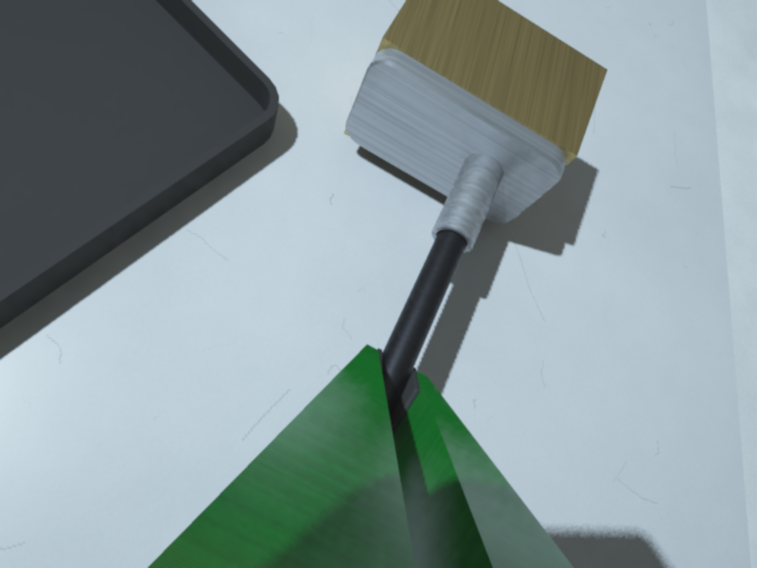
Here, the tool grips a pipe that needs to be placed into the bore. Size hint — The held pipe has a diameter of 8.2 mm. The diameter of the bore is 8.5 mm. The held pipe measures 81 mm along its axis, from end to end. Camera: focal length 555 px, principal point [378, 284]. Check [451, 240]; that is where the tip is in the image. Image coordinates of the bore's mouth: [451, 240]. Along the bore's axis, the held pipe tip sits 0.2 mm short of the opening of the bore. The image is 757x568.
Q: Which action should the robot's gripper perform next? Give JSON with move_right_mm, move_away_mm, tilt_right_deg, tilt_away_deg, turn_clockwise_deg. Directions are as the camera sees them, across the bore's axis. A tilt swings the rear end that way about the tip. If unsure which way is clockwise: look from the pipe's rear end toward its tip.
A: {"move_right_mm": 0.0, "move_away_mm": 0.0, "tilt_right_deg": 0, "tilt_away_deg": 0, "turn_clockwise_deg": 0}
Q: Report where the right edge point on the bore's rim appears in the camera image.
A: [466, 246]
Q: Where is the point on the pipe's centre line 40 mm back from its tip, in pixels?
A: [391, 373]
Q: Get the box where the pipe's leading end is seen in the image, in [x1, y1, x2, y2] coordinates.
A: [436, 231, 466, 250]
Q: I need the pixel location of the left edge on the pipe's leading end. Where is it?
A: [437, 234]
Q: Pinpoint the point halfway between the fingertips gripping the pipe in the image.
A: [383, 380]
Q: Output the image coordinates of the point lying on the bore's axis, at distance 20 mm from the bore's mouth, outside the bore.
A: [424, 302]
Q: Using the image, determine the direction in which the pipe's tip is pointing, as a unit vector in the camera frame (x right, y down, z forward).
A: [0.41, -0.81, 0.42]
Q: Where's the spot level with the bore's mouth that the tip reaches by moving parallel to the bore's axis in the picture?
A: [451, 240]
